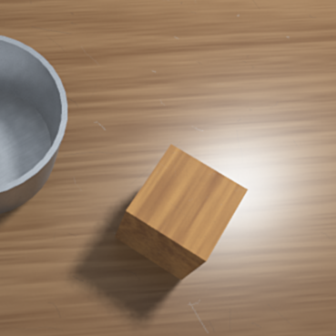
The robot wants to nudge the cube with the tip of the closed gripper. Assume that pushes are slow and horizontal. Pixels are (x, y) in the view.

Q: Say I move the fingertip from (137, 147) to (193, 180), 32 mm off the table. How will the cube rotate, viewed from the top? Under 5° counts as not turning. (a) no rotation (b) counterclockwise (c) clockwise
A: c

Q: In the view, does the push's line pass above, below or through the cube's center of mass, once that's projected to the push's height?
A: Above it

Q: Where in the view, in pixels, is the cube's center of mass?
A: (176, 214)
